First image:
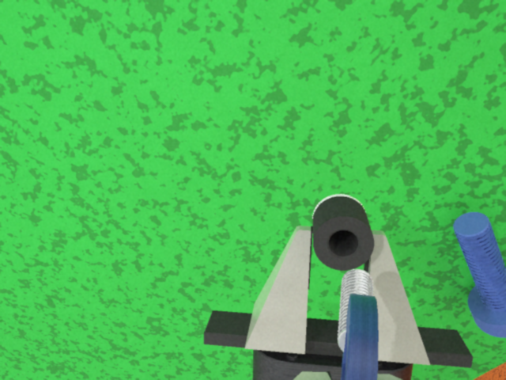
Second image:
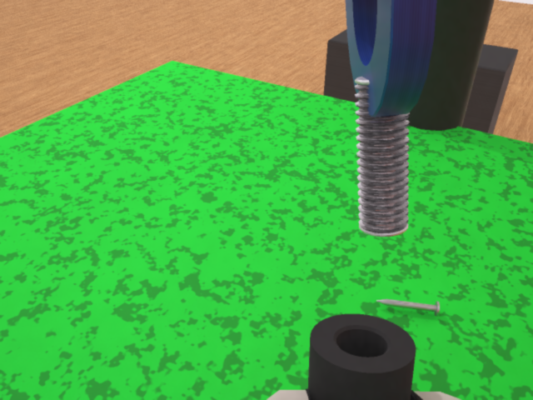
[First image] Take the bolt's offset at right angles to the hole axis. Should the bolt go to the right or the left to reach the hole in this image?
The left

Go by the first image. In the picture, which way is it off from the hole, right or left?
right

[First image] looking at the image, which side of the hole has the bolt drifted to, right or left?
right

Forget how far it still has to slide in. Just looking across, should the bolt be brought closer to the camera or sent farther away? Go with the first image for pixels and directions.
closer

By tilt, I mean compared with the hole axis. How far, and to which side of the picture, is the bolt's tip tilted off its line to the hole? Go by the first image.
6.4° to the right

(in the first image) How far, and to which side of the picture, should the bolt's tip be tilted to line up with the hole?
6.4° to the left
